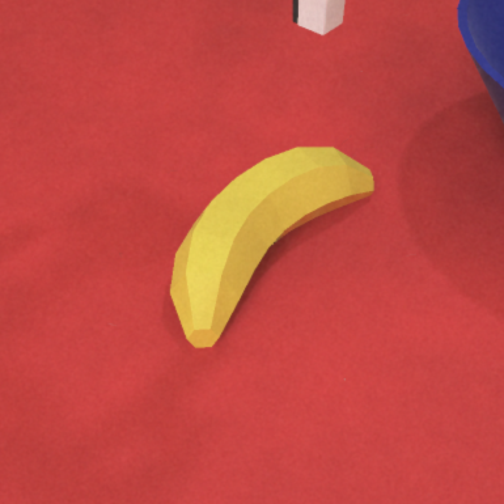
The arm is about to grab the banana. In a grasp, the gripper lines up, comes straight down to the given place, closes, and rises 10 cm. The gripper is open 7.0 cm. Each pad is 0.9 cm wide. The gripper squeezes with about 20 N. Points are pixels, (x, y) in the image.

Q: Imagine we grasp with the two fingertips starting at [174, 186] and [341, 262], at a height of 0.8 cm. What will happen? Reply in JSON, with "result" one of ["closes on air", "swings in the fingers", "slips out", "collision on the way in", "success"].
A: {"result": "success"}
